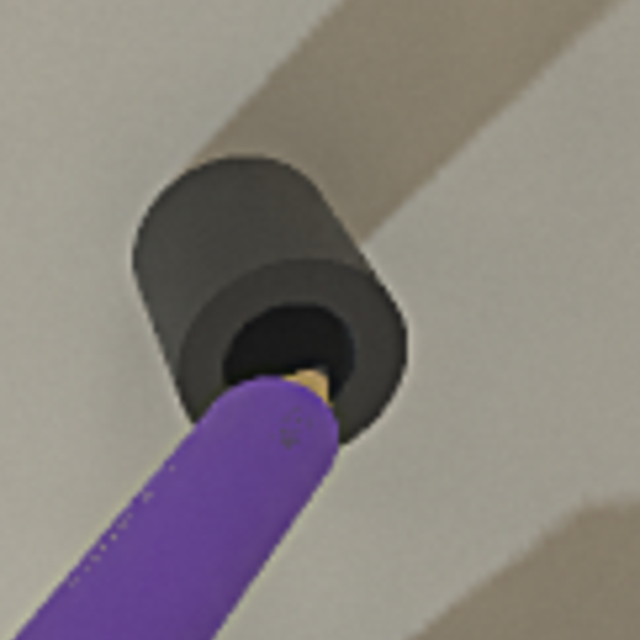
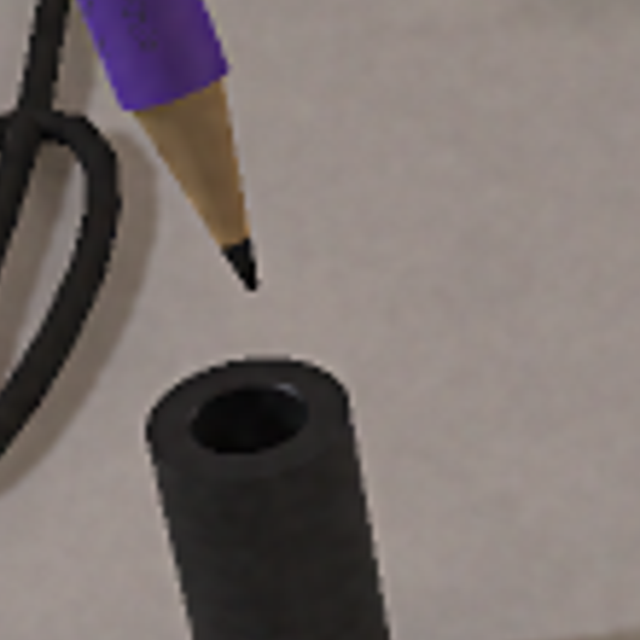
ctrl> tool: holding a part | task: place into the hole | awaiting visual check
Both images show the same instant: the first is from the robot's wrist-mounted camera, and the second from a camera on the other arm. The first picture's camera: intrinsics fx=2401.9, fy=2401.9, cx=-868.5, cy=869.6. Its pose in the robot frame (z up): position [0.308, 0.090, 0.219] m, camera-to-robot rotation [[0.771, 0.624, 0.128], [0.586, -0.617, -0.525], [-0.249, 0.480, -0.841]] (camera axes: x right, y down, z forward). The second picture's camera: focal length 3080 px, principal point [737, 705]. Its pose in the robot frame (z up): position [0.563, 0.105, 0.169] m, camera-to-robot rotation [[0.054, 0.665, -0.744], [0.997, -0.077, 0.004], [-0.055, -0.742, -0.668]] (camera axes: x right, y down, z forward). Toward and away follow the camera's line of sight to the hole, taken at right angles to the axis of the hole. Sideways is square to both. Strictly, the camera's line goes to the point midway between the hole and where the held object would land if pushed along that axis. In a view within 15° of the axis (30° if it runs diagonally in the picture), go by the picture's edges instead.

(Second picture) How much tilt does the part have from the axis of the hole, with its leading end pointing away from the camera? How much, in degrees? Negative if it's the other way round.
-17

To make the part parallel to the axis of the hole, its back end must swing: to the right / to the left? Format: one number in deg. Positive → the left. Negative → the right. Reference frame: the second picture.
-10

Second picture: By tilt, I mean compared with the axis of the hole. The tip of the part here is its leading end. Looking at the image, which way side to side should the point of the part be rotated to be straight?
Left
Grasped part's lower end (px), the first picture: [321, 372]
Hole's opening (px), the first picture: [290, 363]
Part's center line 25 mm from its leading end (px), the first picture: [234, 485]
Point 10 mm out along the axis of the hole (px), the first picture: [313, 406]
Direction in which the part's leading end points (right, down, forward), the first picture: [0.57, -0.43, 0.71]
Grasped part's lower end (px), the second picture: [253, 289]
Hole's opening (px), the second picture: [248, 417]
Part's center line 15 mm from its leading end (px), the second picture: [178, 97]
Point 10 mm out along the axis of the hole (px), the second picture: [226, 307]
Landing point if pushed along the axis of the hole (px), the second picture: [275, 403]
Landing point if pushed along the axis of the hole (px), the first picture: [297, 329]

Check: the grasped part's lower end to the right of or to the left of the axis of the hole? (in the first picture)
Right

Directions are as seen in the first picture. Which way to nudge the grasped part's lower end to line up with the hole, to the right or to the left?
Left
